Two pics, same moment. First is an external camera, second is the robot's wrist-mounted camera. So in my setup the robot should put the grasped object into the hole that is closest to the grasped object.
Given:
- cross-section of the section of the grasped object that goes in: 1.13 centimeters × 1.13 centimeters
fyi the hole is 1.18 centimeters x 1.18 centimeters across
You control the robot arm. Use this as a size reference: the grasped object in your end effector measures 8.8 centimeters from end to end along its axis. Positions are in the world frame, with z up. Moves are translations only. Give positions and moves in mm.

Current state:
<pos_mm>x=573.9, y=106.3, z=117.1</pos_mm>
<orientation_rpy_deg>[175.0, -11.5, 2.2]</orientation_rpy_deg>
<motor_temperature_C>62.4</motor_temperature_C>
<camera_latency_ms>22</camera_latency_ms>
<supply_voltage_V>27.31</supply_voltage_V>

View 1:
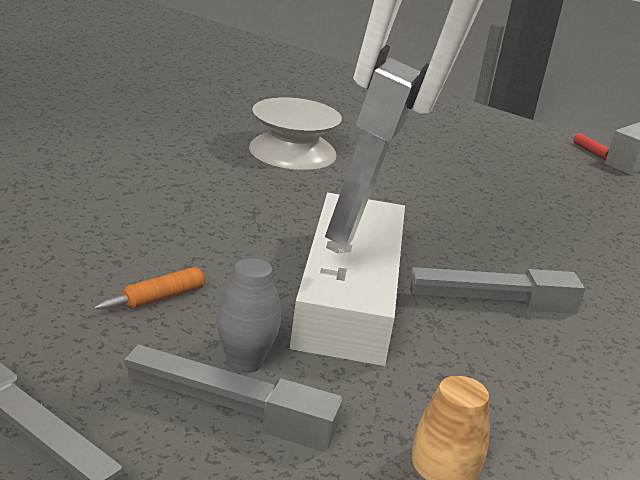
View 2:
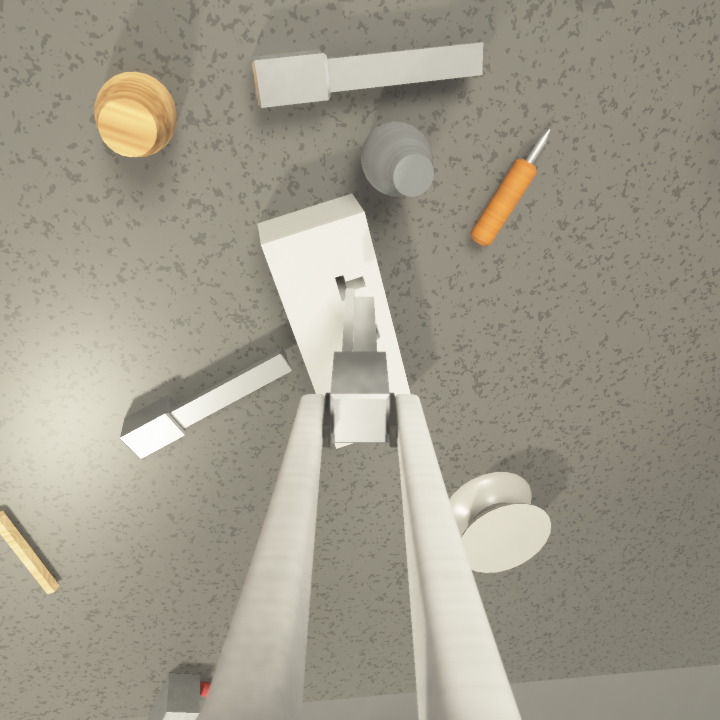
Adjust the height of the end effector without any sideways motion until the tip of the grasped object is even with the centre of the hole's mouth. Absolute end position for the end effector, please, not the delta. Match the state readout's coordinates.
x=573.9, y=106.3, z=99.8
